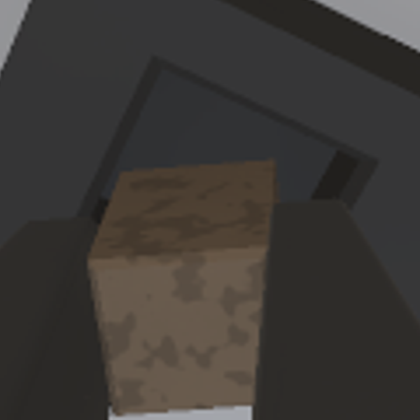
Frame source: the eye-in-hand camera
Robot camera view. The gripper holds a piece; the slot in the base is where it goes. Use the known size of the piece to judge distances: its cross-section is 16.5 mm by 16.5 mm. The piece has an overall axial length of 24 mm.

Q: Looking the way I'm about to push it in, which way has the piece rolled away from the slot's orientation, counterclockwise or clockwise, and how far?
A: Counterclockwise, 32°.

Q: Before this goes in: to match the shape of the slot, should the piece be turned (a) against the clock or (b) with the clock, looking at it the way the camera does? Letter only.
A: b

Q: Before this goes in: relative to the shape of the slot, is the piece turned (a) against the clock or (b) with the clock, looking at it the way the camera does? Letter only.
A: a

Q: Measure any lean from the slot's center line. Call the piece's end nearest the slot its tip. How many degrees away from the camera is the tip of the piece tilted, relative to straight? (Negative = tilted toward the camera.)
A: 5°

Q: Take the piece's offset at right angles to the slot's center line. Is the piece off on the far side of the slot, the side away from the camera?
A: Yes

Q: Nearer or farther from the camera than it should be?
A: farther

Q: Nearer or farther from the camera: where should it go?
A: nearer
